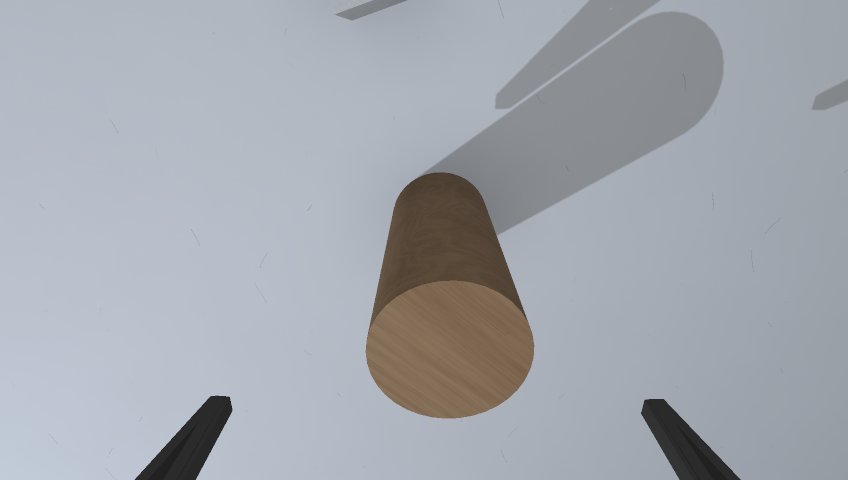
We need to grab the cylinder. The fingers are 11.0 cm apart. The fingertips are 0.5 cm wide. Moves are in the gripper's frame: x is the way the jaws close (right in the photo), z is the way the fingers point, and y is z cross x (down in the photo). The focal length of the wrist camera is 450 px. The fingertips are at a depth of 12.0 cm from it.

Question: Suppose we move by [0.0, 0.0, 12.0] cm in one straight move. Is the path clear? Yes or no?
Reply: No

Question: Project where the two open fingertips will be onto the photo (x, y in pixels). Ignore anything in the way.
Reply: [325, 232] and [539, 233]
